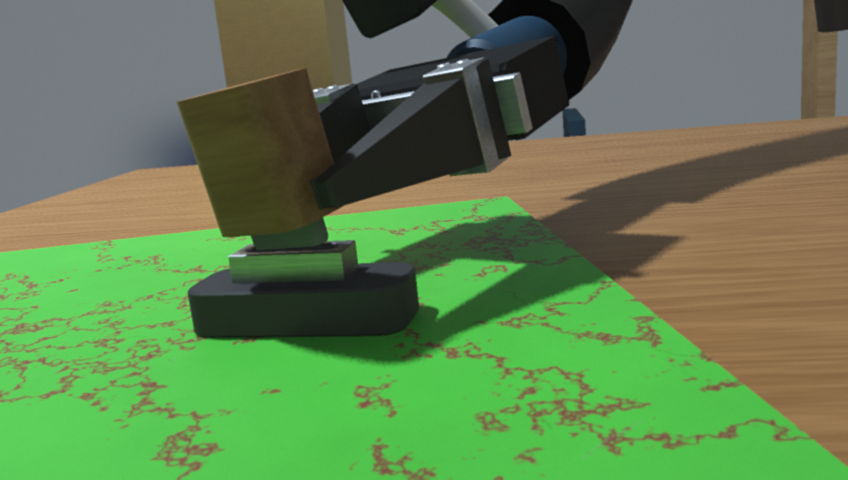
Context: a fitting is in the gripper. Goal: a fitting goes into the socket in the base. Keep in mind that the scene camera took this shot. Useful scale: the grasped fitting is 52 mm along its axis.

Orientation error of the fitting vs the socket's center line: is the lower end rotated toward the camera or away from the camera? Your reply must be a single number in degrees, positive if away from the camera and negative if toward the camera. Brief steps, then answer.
If it were straight, the fitting would be seen about 77° from end-on
It's seen about 77° from end-on
Its top leans 77 - 77 = 0°
Final answer: 0
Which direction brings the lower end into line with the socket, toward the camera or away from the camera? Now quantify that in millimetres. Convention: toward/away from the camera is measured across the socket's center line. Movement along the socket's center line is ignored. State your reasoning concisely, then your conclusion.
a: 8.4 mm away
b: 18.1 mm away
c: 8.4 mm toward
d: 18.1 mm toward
Lower end at [291, 244], socket at [292, 247]
Gap along the axis ≈ 2.9 mm
Pushed straight in, it lands at [292, 253]
Its miss has a component of 5.8 px toward the camera
Scale that way ≈ 0.69 px/mm
Offset = 5.8 / 0.69 = 8.4 mm
Final answer: a
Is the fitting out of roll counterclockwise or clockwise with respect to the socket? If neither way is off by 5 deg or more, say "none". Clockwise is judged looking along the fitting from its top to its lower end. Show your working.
Across its lower end, its midline runs from [284, 248] to [298, 240]
Matched to the socket, that would run from [287, 247] to [295, 241]
So it's rolled about 21° clockwise
Final answer: Clockwise
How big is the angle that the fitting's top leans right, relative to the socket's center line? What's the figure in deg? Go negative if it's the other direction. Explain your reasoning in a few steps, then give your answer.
Lower end at [291, 244]
50 mm back along its center line: [243, 91]
If it were straight, that would be at [270, 86]
The difference has a component of 26.9 px left
At about 3.34 px/mm, that's 26.9 / 3.34 = 8.1 mm
Its top leans asin(8.1 / 50) = 9° that way, so its lower end points right
Final answer: -9
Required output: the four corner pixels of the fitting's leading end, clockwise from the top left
[253, 250], [267, 243], [331, 238], [317, 245]
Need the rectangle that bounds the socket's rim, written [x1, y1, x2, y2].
[243, 242, 341, 252]
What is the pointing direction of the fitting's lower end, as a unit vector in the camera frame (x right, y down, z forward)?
[0.25, 0.94, 0.25]
